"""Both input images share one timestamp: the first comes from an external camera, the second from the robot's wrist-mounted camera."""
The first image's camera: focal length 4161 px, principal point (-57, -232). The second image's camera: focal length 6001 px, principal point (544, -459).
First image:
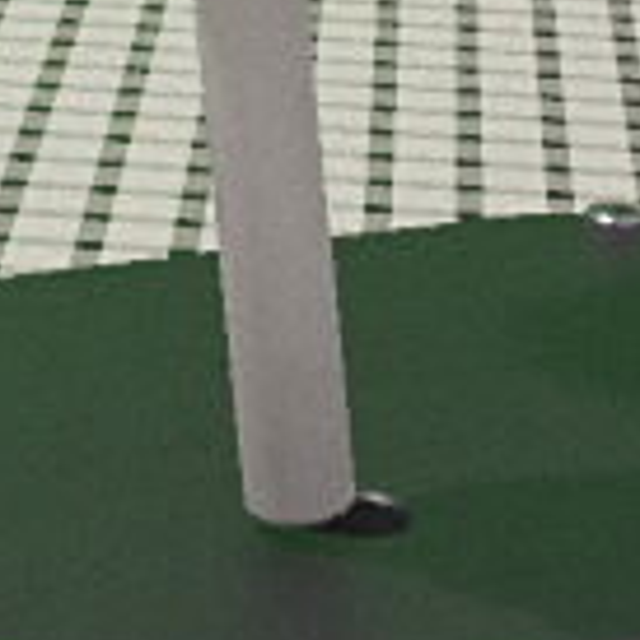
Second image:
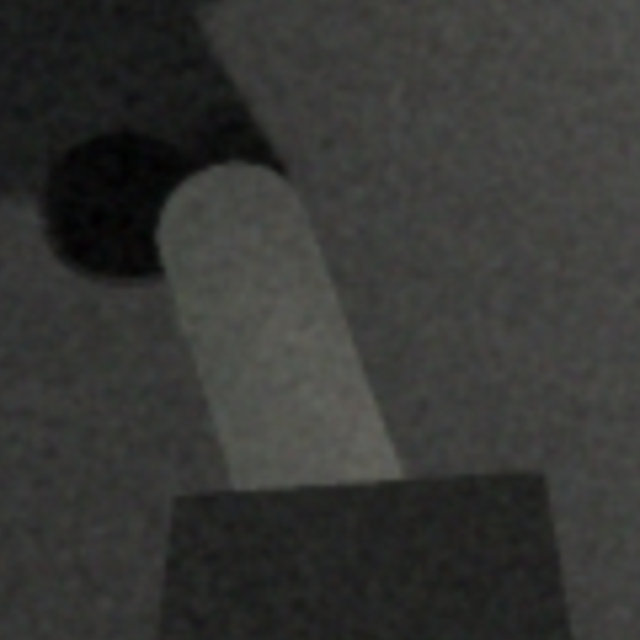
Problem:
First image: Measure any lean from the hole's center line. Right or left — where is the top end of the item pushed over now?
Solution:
It is pushed over to the left.
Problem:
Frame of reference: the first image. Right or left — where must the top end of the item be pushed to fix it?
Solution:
It must be pushed to the right.
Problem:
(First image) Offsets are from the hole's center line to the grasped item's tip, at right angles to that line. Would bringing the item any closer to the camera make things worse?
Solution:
Yes
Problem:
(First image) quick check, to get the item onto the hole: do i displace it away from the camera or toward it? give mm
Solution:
away from the camera, 3 mm
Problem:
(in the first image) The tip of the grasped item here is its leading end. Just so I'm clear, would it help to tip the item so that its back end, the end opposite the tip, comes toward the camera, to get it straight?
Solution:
No
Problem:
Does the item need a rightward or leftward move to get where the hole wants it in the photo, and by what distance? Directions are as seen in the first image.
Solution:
Rightward, 3 mm
